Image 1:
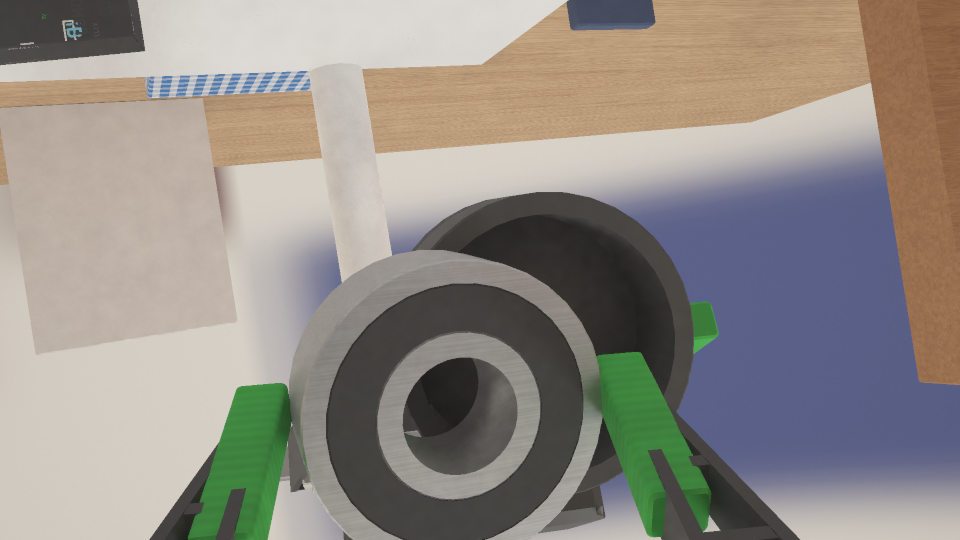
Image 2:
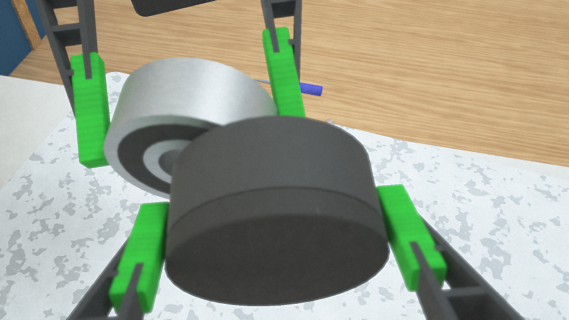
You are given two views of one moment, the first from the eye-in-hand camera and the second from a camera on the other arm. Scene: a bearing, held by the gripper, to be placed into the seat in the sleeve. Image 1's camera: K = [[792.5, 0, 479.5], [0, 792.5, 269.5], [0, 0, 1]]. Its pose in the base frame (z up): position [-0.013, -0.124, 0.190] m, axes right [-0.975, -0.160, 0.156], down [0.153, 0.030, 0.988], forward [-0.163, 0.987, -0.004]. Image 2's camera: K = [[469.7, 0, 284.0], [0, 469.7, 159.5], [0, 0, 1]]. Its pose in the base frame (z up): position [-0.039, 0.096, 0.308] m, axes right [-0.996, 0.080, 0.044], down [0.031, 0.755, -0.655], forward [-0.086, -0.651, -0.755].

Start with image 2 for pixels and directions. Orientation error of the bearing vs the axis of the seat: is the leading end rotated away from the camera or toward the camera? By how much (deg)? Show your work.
Leading end at (190, 166)
10 mm back along its center line: (196, 137)
If it were straight, that would be at (191, 138)
The difference has a component of 1.3 px toward the camera
At about 2.17 px/mm, that's 1.3 / 2.17 = 0.6 mm
Its tail end leans asin(0.6 / 10) = 3° that way, so its leading end points away from the camera
Answer: Away, 3°
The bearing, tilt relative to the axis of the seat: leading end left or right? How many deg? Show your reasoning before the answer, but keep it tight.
Leading end at (190, 166)
10 mm back along its center line: (196, 137)
If it were straight, that would be at (191, 138)
The difference has a component of 4.7 px right
At about 3.51 px/mm, that's 4.7 / 3.51 = 1.3 mm
Its tail end leans asin(1.3 / 10) = 7° that way, so its leading end points left
Answer: Left, 7°
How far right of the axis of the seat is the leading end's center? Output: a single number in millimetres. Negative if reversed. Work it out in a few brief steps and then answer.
Leading end at (190, 166), seat at (272, 179)
Gap along the axis ≈ 3.6 mm
Pushed straight in, it lands at (189, 177)
Its miss has a component of 82.5 px left
Scale that way ≈ 3.63 px/mm
Offset = 82.5 / 3.63 = 22.7 mm
Answer: -22.7
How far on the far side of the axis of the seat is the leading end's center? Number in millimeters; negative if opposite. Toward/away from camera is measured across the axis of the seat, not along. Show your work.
Image 2: leading end at (190, 166), seat at (272, 179)
Image 1: leading end at (428, 386), seat at (549, 347)
Let g be the gap along the axis, d the offset away from image 2's camera, and s the offset to the right in image 2
s ≈ -22.7 mm
In image 2 it looks 5.1 mm out along the axis: 0.84 g - 0.54 d - 0.06 s = 5.1
In image 1 it looks 16.2 mm across the axis (down is positive): -0.75 d - 0.66 s = 16.2
Solving: g = 3.4 mm, d = -1.6 mm
Answer: -1.6
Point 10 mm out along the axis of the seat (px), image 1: (565, 356)
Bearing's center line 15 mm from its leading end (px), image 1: (453, 409)
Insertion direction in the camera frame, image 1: [-0.17, -0.06, 0.98]
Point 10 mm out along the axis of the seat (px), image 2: (270, 150)
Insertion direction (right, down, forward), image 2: [0.08, 0.81, -0.58]
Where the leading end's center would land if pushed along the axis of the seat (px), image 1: (426, 382)
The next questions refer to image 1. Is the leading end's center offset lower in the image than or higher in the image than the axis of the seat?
Lower
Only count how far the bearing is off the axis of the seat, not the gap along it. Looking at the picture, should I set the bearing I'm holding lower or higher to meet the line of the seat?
higher
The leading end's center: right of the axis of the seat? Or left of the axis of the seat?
Left
